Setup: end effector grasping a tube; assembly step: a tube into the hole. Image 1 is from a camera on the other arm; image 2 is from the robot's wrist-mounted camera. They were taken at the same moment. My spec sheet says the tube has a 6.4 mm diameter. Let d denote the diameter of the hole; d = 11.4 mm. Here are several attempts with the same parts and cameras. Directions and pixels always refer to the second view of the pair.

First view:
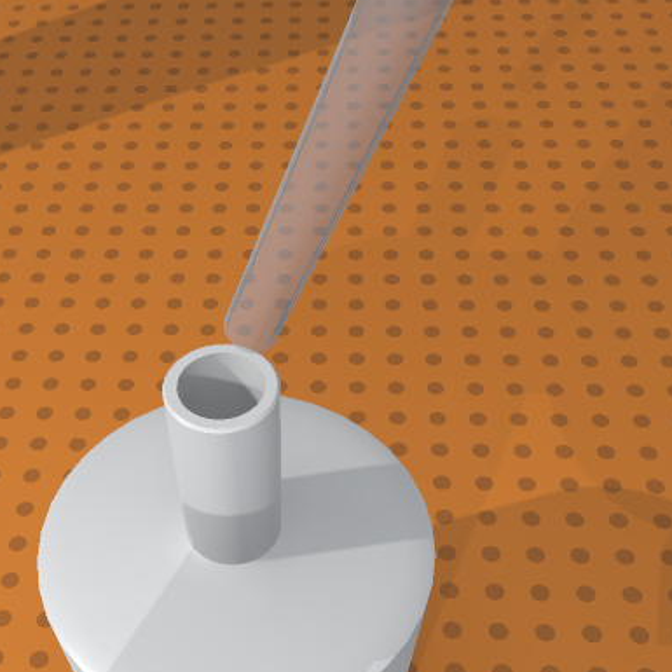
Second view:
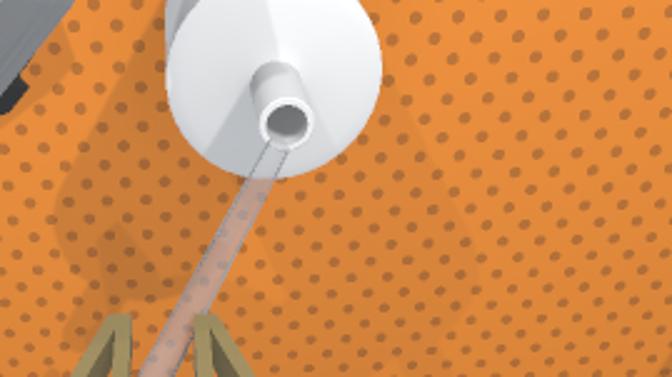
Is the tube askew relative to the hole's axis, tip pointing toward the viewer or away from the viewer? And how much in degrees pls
0°
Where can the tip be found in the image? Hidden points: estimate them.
(277, 148)
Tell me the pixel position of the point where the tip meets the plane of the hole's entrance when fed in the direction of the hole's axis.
(273, 133)

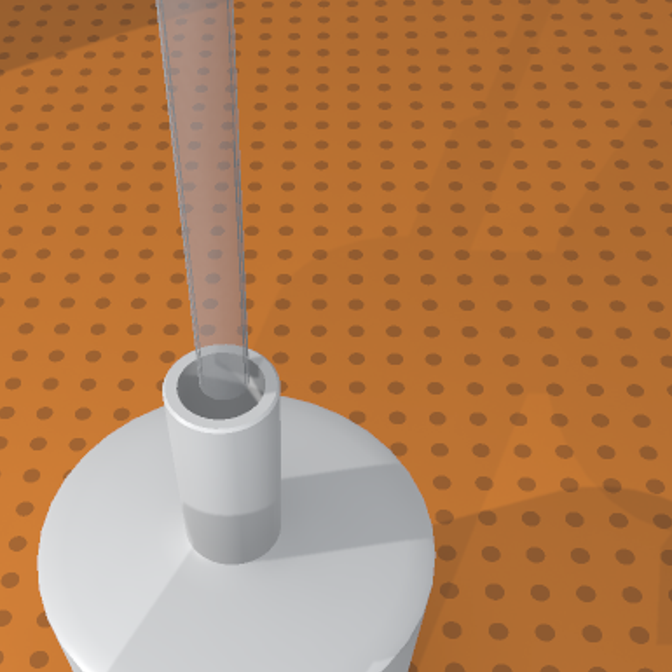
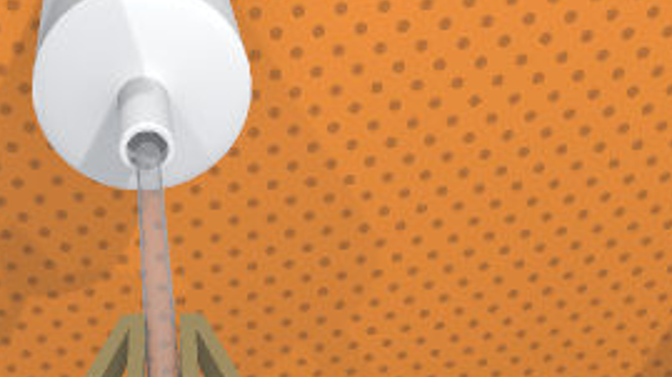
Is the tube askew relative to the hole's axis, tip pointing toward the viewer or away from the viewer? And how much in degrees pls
0°
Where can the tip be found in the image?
(147, 152)
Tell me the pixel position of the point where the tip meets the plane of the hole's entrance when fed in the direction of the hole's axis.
(147, 152)

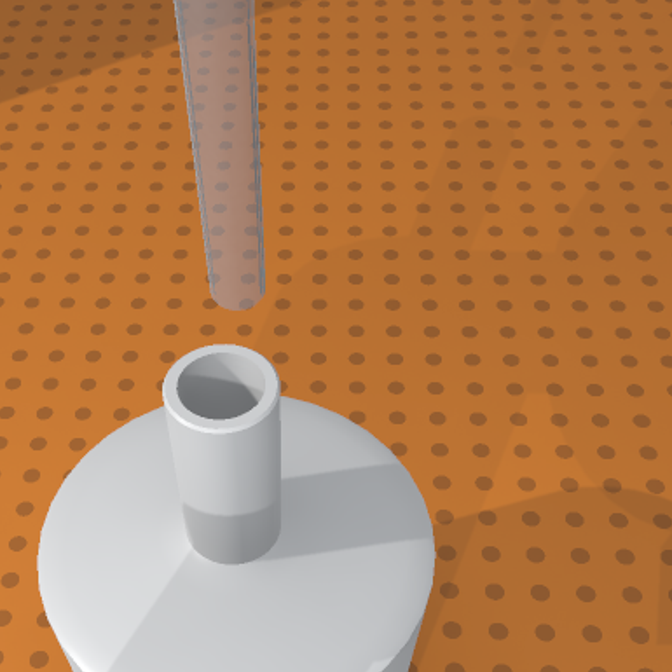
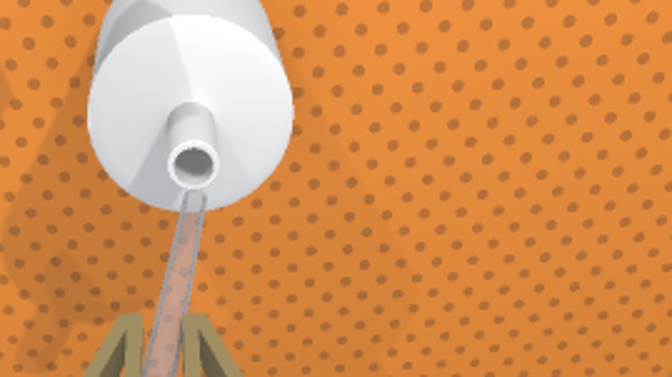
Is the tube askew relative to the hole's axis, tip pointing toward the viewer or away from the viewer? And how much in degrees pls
away, 6°
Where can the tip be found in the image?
(195, 198)
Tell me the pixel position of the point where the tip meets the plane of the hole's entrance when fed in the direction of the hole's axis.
(193, 178)

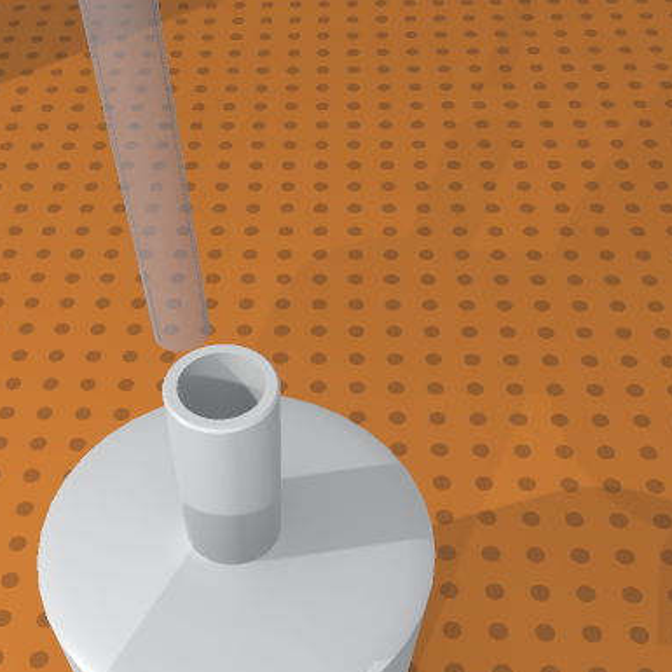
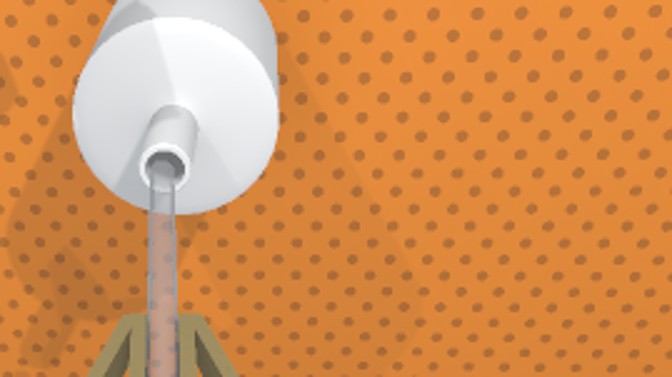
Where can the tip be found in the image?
(161, 171)
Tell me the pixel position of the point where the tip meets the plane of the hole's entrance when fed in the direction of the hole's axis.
(165, 154)

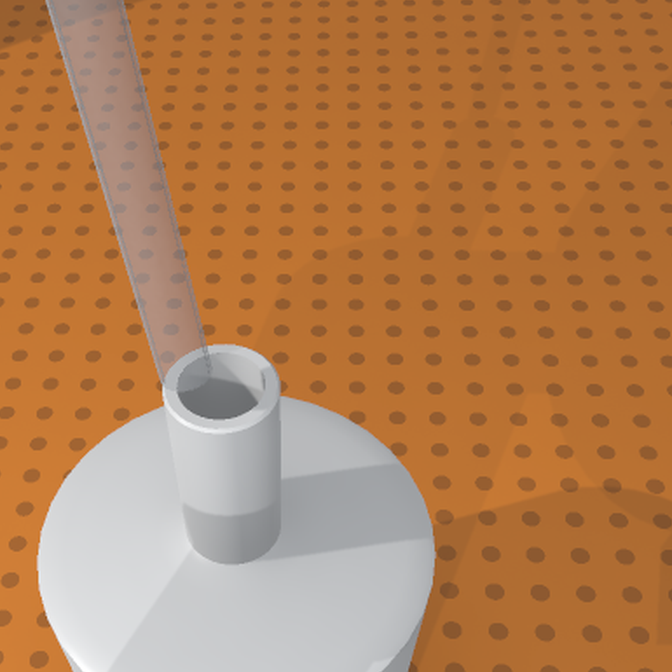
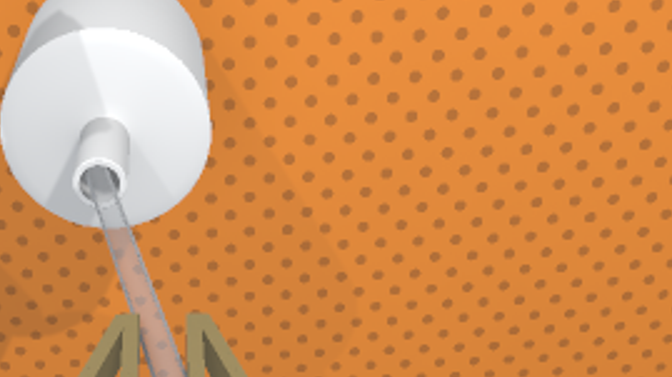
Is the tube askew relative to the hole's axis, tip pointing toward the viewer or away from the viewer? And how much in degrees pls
away, 2°
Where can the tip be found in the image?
(97, 175)
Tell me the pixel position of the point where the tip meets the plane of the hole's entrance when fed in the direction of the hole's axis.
(98, 167)
